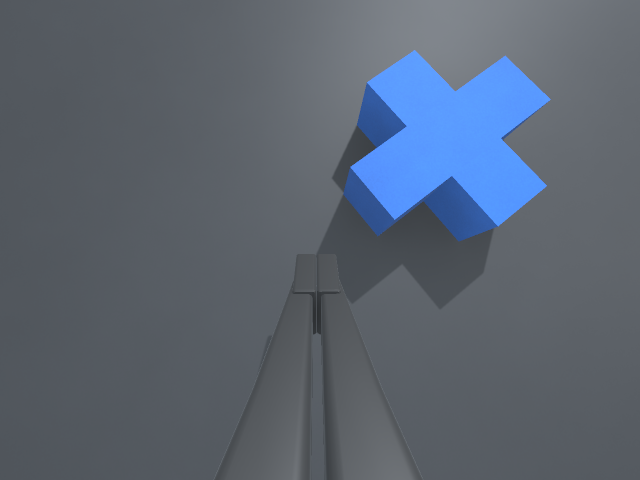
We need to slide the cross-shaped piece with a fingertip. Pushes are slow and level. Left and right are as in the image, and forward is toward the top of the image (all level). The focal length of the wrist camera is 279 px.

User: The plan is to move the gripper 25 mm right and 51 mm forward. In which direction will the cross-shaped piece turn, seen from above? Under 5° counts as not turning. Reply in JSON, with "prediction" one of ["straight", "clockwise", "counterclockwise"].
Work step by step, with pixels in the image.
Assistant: The push goes from (316, 274) to (375, 153).
In the image, it goes mostly up.
The center of mass is at (438, 151). Projected to the push's height, it's at (447, 139).
The push's line passes left of the center of mass.
Pushing up, left of the center of mass, turns it clockwise.
Answer: {"prediction": "clockwise"}
